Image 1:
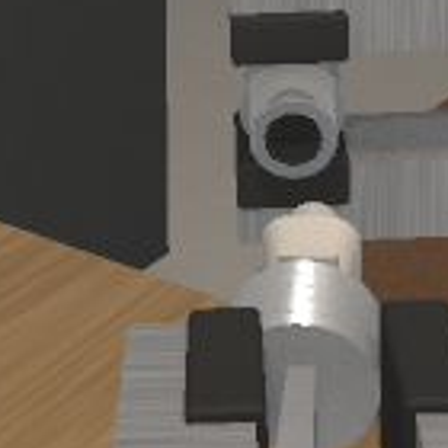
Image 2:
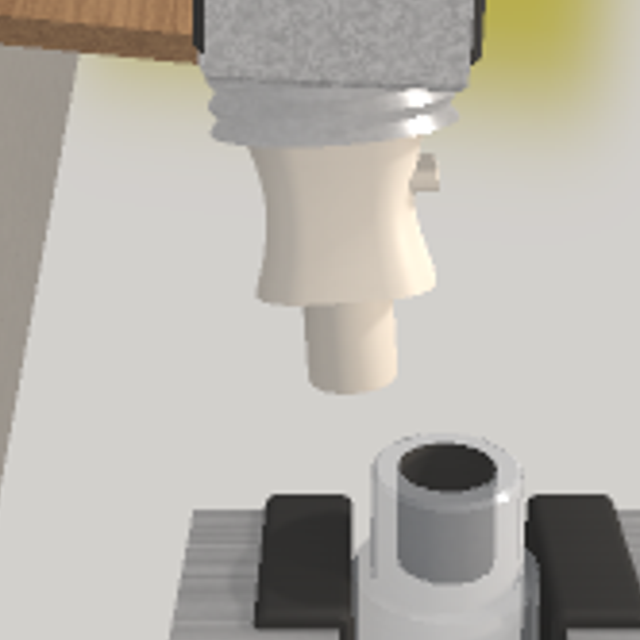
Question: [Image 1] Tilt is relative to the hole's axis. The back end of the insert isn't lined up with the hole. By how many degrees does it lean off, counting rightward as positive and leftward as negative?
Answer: -5°
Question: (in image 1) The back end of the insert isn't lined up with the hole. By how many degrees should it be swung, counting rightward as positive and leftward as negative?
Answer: +5°
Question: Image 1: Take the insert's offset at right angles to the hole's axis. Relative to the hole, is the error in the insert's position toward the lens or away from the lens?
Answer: Away from the lens
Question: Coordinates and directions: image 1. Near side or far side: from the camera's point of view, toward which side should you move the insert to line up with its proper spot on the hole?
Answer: Near side
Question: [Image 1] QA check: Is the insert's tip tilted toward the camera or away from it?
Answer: The tip is tilted 4° toward the camera.
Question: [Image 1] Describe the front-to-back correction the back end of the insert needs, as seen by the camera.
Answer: Leaning toward the camera
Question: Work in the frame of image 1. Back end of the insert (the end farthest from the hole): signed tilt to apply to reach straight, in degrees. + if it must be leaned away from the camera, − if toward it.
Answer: -4°
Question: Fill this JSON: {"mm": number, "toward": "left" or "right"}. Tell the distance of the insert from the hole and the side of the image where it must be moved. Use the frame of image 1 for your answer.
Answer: {"mm": 2.3, "toward": "left"}
